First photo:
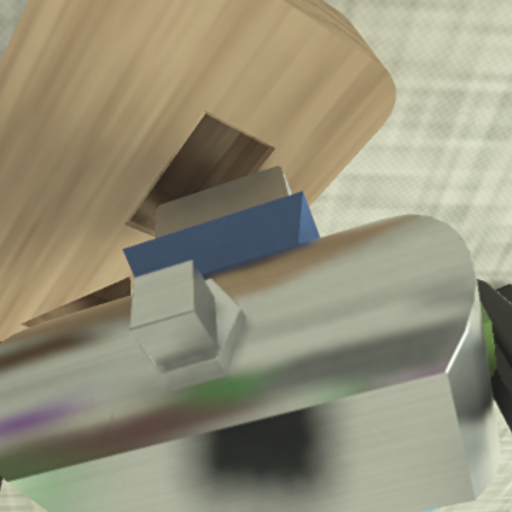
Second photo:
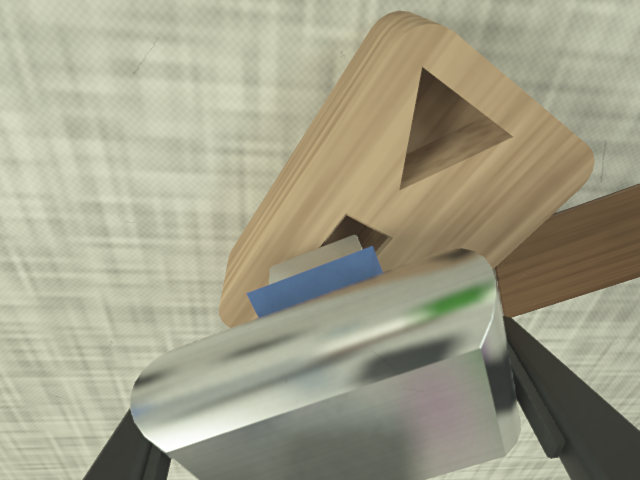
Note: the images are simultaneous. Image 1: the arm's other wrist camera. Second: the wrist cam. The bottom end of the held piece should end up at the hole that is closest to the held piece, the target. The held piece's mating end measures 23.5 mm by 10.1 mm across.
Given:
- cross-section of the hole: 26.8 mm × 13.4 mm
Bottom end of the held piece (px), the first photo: (227, 204)
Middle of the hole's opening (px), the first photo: (197, 187)
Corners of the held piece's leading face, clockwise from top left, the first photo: (159, 204), (278, 165), (293, 204), (180, 240)
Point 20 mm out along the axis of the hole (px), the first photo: (203, 265)
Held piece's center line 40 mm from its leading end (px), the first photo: (249, 410)
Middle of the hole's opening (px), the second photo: (338, 264)
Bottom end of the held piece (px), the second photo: (319, 264)
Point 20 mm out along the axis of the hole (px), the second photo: (348, 319)
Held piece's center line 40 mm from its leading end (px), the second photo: (341, 399)
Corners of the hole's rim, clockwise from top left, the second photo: (346, 216), (389, 239), (331, 305), (291, 288)
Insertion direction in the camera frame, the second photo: [-0.07, -0.58, 0.81]
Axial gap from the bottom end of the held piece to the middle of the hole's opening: 2.5 mm
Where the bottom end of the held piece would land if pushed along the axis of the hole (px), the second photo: (318, 258)
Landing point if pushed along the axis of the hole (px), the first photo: (225, 196)
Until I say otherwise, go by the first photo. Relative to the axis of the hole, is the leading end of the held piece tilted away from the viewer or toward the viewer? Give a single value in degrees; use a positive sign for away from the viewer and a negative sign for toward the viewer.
-2.0
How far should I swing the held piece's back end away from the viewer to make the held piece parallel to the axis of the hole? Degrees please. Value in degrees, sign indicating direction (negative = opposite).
-2.0
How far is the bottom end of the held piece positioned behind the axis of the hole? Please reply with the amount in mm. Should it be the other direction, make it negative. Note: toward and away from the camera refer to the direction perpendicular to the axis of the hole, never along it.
2.7
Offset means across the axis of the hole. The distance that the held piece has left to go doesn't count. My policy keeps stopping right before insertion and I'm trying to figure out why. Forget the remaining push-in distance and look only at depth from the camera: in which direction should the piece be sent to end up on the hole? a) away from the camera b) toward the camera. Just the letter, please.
b
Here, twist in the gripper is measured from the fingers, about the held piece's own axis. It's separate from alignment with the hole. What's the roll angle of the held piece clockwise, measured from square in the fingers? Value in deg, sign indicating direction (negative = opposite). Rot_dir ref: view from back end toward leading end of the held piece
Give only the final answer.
-15.0
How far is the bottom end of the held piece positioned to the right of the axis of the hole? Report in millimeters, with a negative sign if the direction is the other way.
5.0
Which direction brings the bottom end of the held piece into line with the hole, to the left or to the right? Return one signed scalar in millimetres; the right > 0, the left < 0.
-5.0
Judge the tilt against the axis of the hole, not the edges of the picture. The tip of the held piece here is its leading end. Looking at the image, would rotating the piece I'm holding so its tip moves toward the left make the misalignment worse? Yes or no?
No
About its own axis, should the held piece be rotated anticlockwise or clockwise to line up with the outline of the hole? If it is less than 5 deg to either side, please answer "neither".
Anticlockwise
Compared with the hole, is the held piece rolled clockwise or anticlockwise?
Clockwise
